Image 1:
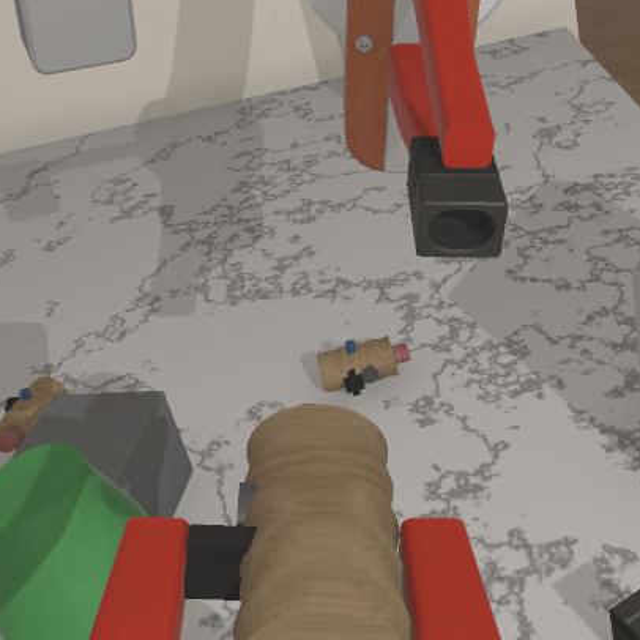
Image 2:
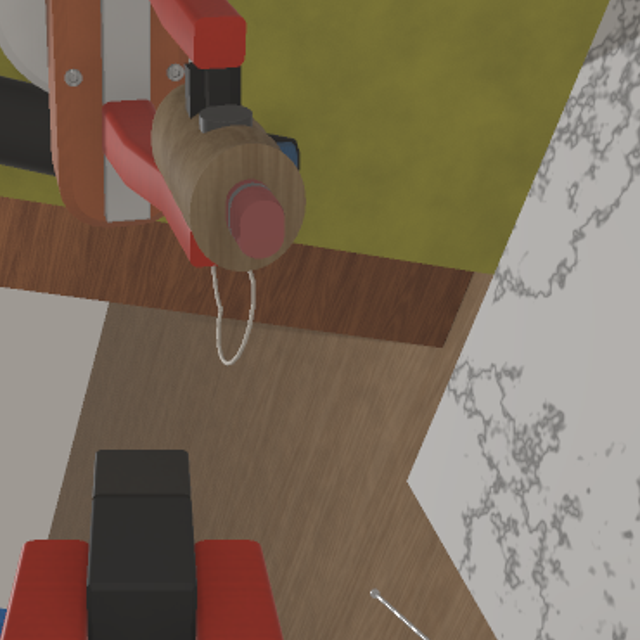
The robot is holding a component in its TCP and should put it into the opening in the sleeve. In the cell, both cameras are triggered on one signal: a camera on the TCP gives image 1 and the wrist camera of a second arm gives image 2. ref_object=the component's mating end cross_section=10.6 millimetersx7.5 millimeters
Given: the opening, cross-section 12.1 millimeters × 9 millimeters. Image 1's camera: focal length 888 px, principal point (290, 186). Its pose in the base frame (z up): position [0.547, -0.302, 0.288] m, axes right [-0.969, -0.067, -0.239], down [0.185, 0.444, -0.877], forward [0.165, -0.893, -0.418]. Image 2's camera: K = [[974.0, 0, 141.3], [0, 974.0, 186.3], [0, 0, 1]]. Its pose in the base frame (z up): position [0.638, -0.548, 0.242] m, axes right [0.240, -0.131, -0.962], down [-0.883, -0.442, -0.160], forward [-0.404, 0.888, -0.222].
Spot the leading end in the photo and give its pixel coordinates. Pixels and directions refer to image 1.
(316, 421)

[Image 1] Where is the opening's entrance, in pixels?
(461, 231)

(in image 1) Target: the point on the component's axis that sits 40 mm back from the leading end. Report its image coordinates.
(323, 623)

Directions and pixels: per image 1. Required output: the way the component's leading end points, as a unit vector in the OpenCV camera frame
[0.00, -0.41, 0.91]

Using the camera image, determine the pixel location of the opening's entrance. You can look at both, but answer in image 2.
(141, 492)

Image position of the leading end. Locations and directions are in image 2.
(262, 229)

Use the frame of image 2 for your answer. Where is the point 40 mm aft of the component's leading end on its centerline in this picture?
(203, 142)

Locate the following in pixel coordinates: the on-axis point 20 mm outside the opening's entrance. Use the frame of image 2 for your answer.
(141, 404)

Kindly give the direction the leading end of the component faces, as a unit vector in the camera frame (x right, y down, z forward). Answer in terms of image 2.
[0.17, 0.38, -0.91]

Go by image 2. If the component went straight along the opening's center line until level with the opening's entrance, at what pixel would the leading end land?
(287, 333)

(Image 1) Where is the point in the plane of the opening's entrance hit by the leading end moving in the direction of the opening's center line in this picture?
(317, 305)

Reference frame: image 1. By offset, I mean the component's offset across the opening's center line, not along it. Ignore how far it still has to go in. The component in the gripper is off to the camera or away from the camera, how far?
Away from the camera, 15.4 mm.

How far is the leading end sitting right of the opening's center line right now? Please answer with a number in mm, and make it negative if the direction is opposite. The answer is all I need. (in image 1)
-28.4

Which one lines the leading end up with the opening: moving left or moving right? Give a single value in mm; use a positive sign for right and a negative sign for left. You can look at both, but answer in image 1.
28.4

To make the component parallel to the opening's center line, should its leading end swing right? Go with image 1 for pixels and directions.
yes

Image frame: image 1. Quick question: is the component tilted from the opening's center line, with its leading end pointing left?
yes

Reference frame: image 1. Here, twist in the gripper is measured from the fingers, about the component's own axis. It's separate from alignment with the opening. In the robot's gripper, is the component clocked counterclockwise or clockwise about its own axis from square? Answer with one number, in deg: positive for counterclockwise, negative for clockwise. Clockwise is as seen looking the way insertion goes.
-2.8

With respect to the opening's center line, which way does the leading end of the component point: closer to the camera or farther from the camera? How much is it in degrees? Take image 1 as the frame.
farther, 9.7°

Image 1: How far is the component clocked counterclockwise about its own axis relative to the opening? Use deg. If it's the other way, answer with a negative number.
-2.8

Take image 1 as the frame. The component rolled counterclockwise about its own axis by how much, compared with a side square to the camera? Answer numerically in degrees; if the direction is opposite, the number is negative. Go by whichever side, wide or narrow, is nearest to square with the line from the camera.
-4.9

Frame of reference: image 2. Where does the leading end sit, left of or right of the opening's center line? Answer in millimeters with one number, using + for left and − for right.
-21.6

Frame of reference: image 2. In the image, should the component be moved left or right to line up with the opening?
Left
